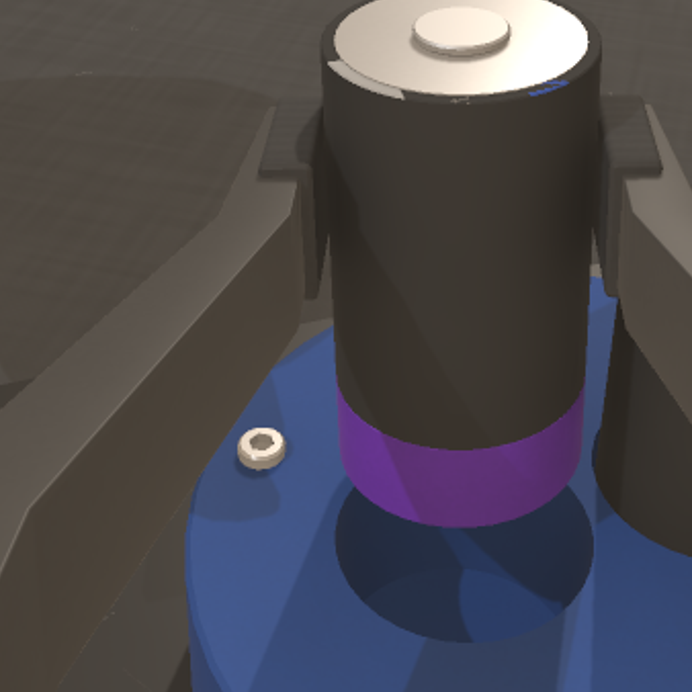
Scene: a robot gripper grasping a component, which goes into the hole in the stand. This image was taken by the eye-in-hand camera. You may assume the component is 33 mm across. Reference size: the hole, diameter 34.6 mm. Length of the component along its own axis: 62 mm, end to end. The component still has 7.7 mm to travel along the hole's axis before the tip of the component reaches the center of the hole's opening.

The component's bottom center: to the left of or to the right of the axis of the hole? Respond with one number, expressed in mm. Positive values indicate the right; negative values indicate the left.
-1.5
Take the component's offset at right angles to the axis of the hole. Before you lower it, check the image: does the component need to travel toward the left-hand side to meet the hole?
No
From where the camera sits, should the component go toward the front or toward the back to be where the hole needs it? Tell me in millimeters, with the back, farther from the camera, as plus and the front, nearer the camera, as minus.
-9.3 mm
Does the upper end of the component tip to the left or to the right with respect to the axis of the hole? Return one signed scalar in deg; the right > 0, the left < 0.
-3.0
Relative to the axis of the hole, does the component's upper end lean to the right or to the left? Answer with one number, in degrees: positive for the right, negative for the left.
-3.0
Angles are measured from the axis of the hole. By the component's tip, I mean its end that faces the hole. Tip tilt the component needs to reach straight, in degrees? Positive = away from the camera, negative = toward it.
+2.4°
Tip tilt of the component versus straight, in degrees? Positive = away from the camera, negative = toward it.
-2.4°
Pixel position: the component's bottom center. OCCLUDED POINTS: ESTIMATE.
[460, 441]
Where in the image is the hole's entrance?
[464, 534]
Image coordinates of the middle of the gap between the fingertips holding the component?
[461, 158]
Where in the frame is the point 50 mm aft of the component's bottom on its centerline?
[461, 118]
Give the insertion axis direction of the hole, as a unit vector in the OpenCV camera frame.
[-0.06, 0.87, 0.48]
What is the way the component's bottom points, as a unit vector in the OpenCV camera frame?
[-0.01, 0.89, 0.45]
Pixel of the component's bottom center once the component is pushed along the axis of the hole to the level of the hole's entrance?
[457, 482]
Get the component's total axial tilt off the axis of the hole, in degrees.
3.9°
